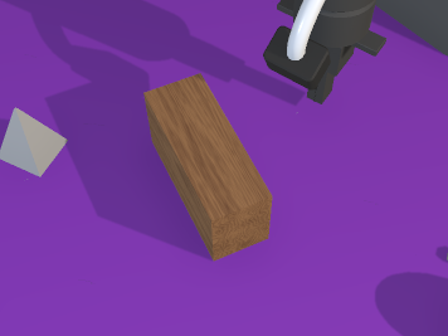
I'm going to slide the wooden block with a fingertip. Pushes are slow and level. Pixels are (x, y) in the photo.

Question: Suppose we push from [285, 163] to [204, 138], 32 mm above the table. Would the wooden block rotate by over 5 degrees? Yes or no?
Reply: Yes
